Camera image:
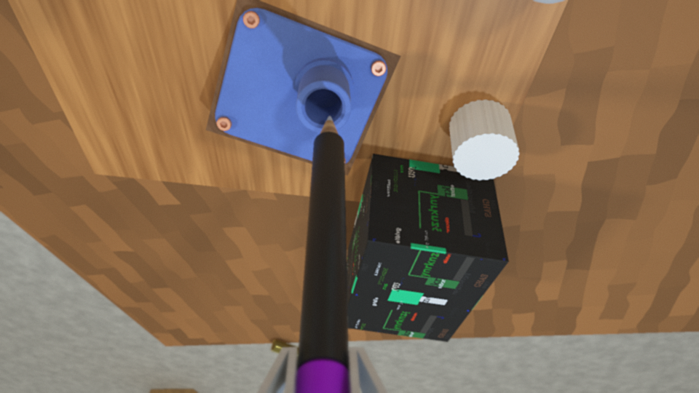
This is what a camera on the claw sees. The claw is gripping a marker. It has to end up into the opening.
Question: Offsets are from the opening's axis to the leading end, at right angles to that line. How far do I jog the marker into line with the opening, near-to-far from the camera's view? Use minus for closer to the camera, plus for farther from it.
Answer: -4 mm

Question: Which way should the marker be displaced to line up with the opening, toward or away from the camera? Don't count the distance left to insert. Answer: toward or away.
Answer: toward

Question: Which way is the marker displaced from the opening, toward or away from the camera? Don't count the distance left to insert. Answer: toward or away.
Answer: away

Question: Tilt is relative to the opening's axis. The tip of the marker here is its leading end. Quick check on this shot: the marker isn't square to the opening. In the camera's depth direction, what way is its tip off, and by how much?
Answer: Toward the camera, 7°

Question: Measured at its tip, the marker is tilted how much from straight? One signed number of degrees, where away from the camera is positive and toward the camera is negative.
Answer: -7°

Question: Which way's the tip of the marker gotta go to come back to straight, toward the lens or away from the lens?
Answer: Away

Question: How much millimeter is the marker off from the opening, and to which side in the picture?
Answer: 3 mm to the right

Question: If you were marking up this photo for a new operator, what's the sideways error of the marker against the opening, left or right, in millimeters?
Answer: Right, 3 mm

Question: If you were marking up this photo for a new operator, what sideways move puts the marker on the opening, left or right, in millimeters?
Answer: Left, 3 mm
